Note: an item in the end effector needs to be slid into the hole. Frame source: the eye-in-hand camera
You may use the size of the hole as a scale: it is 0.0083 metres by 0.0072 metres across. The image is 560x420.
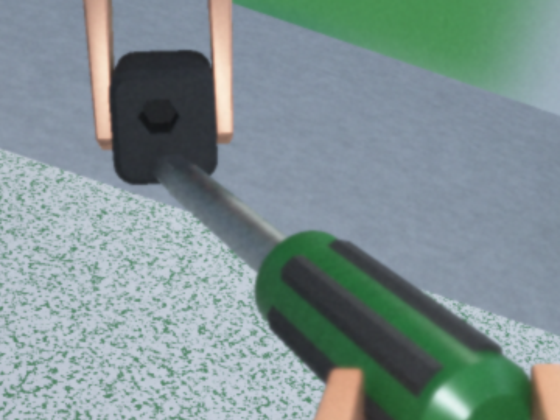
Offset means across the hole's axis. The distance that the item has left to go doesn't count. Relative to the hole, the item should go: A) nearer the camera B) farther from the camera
A
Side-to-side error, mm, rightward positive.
3.1 mm
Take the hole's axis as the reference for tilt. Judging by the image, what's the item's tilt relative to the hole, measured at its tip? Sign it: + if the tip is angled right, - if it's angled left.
-18°
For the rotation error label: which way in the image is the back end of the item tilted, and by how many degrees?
Right, 18°
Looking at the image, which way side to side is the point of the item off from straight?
Left
